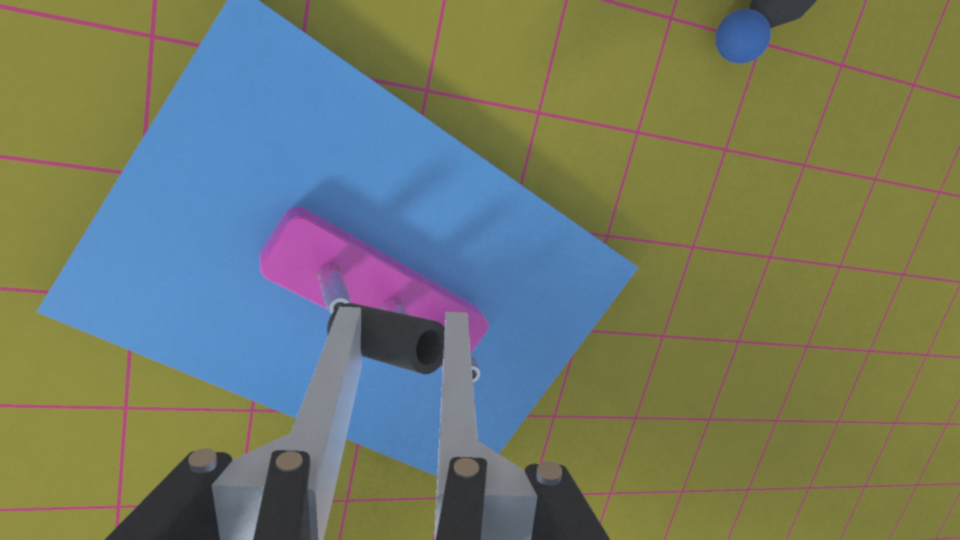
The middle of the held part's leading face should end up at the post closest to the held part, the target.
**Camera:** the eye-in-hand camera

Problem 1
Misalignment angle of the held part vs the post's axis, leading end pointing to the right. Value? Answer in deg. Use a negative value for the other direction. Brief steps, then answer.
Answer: Leading end at (346, 326)
30 mm back along its center line: (420, 345)
If it were straight, that would be at (363, 382)
The difference has a component of 65.2 px to the right
At about 4.17 px/mm, that's 65.2 / 4.17 = 15.6 mm
Its tail end leans asin(15.6 / 30) = 31° that way, so its leading end points to the left
So: -31

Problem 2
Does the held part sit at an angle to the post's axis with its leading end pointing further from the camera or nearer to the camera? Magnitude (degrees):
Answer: Further, 5 degrees

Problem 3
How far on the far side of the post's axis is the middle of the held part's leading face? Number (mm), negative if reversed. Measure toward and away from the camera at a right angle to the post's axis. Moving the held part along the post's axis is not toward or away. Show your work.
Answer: Leading end at (346, 326), post at (340, 308)
Gap along the axis ≈ 25.3 mm
Pushed straight on, it lands at (335, 289)
Its miss has a component of 18.7 px nearer to the camera
Scale that way ≈ 2.91 px/mm
Offset = 18.7 / 2.91 = 6.4 mm
So: -6.4
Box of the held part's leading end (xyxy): [326, 302, 365, 350]
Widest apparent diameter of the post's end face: 21 px
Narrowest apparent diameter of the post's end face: 19 px
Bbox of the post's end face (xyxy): [329, 298, 350, 317]
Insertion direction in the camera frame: [-0.31, -0.37, 0.88]
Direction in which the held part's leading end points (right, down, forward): [-0.74, -0.09, 0.67]
